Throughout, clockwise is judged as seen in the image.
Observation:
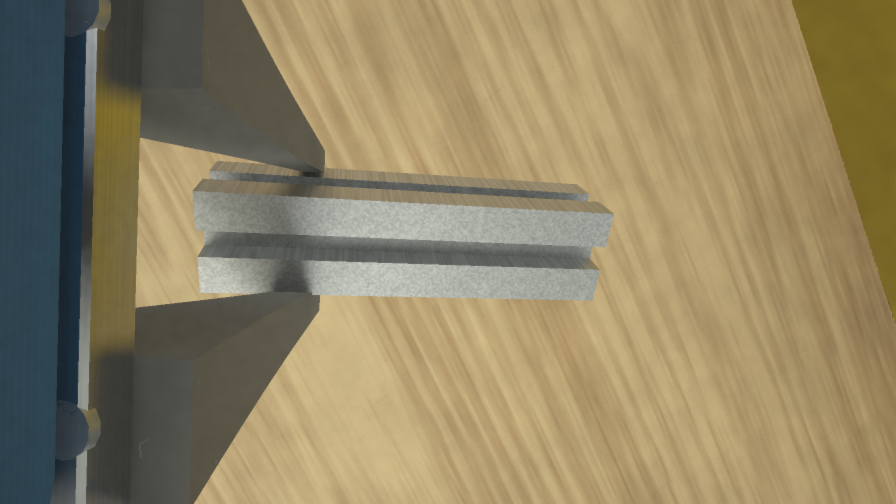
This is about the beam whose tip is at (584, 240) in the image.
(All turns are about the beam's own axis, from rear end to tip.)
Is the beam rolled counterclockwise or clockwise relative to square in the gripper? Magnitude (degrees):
clockwise, 22 deg

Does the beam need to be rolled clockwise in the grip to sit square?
no
